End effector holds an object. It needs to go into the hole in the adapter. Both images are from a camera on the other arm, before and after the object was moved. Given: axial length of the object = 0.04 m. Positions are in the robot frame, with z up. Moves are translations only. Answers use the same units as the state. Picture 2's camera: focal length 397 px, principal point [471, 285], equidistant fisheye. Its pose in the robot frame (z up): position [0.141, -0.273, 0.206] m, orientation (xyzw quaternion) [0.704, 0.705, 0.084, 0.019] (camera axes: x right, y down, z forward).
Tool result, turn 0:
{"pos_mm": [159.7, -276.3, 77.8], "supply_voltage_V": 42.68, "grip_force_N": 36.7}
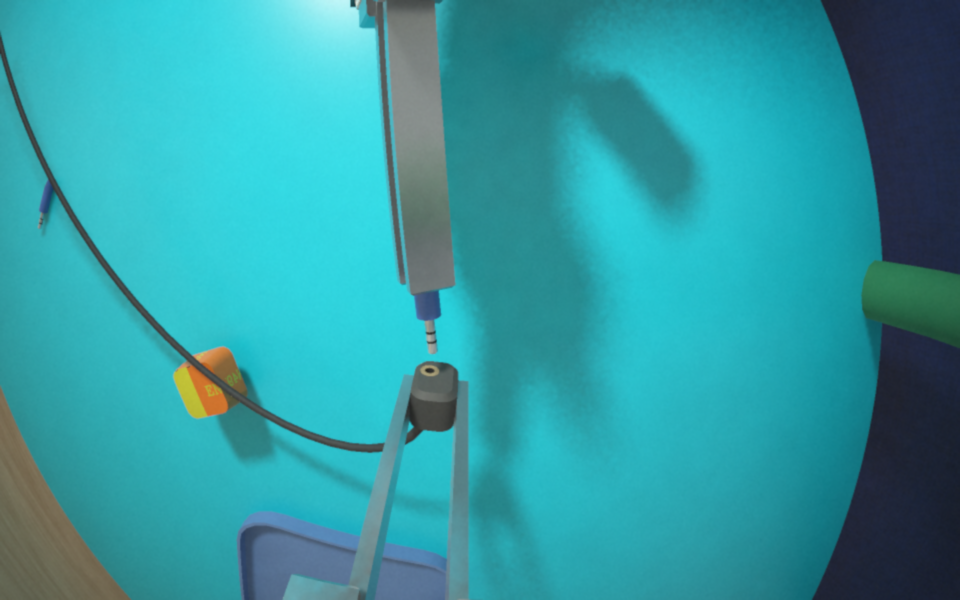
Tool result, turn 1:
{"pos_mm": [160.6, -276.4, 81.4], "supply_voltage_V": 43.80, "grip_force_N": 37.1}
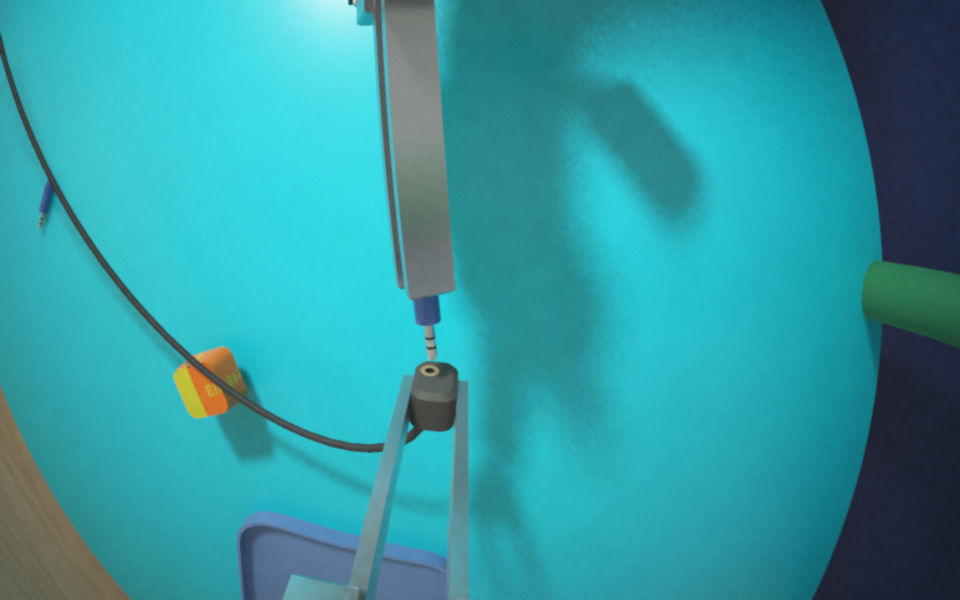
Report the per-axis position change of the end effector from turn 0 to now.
[0.9, -0.1, 3.6]
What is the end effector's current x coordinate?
160.6 mm
